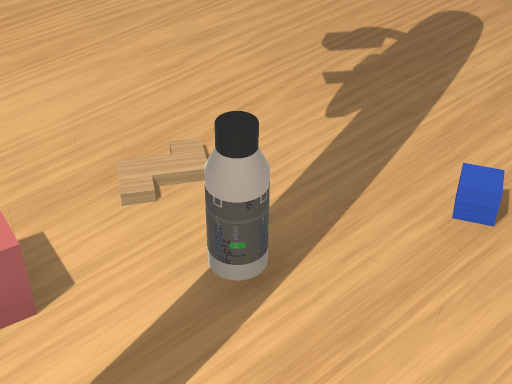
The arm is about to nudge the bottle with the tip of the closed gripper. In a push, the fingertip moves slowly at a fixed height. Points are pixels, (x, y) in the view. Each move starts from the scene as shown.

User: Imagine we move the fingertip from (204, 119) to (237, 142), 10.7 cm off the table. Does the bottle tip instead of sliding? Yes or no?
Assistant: Yes

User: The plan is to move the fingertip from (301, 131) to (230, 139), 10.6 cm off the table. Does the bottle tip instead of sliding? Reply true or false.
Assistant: true
